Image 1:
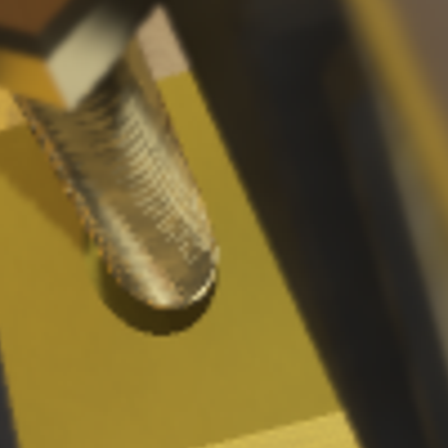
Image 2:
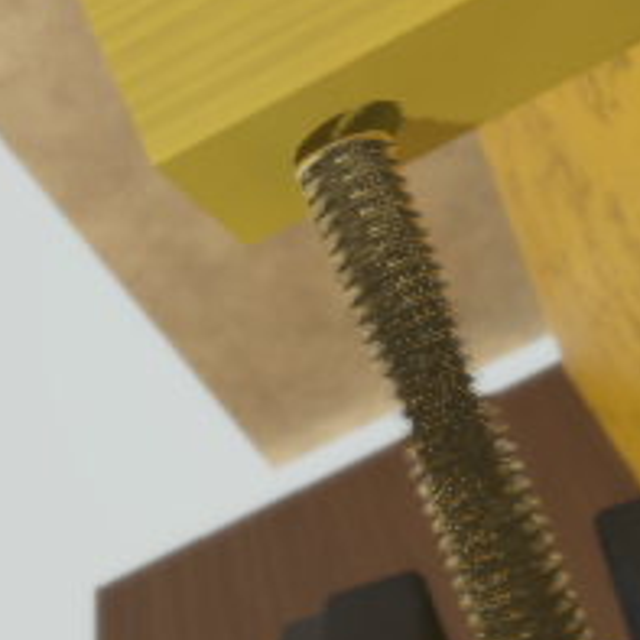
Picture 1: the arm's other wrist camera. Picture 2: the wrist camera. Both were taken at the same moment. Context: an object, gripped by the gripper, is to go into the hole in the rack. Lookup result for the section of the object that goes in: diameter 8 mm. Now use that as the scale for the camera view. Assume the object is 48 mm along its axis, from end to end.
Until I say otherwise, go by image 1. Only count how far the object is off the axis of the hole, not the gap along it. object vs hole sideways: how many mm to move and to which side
1.0 mm, left
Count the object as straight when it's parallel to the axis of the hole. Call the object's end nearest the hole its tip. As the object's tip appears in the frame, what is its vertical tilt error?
Tip tilted down
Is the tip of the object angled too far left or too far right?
Too far left
